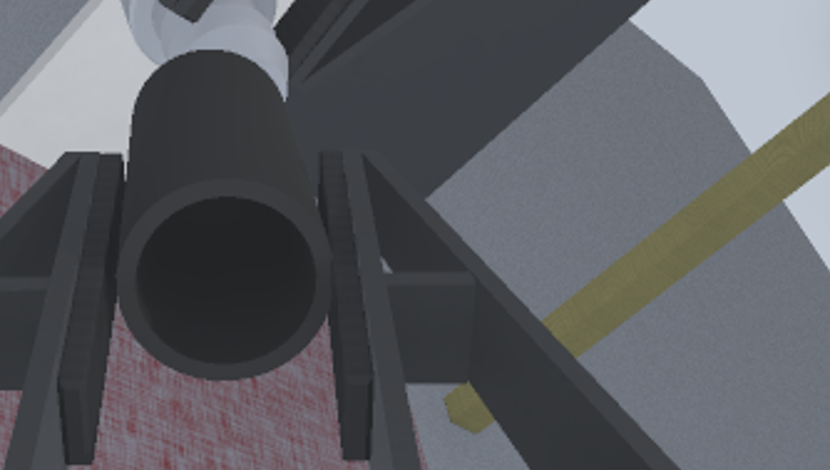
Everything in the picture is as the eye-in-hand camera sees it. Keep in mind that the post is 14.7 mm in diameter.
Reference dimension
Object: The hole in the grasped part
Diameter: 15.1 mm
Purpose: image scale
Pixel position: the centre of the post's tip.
(242, 96)
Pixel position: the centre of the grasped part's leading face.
(209, 124)
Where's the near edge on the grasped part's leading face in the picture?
(181, 53)
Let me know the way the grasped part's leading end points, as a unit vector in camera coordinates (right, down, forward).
[-0.08, -0.29, 0.95]
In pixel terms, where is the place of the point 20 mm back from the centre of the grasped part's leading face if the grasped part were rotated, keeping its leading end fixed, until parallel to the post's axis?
(249, 226)
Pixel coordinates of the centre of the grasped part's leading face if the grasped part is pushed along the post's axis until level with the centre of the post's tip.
(196, 90)
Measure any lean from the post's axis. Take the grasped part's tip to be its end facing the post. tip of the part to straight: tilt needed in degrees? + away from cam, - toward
-20°
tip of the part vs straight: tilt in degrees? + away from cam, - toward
+20°
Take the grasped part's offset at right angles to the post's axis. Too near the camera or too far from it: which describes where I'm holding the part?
Too near the camera.
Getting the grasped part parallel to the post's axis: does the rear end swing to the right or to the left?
Right
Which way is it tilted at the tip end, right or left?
right
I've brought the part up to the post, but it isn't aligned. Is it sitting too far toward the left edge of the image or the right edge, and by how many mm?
The left edge, 5 mm
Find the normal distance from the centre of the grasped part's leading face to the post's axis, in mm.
6
